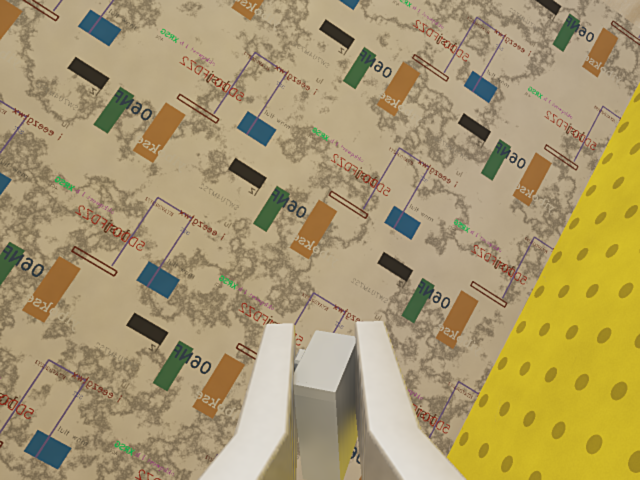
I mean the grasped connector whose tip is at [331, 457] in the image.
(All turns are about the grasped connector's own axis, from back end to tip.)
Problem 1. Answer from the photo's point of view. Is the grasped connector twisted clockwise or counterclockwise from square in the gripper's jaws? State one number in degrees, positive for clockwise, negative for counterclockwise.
19
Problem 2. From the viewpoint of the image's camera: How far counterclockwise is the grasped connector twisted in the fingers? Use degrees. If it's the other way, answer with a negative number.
-19
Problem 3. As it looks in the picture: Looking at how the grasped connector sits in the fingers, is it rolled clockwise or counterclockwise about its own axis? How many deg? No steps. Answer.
clockwise, 19 degrees
